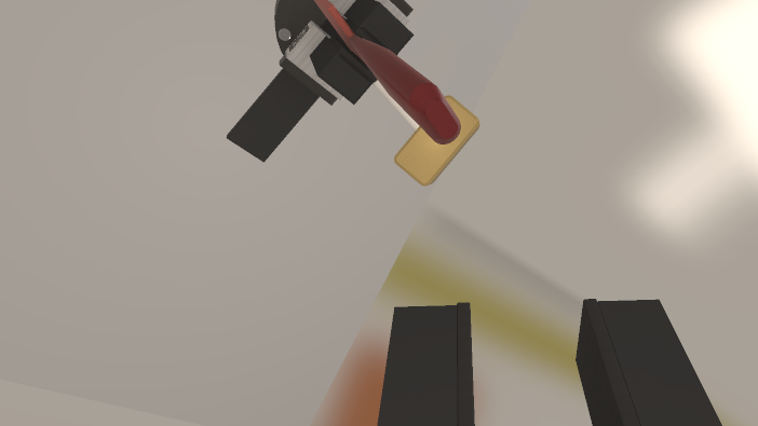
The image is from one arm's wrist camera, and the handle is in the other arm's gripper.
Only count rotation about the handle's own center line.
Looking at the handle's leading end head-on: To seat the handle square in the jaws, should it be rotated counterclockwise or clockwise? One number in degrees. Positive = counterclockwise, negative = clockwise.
13
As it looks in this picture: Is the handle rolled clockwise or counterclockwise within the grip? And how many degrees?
13 deg clockwise
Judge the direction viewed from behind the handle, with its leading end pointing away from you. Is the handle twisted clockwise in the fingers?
no
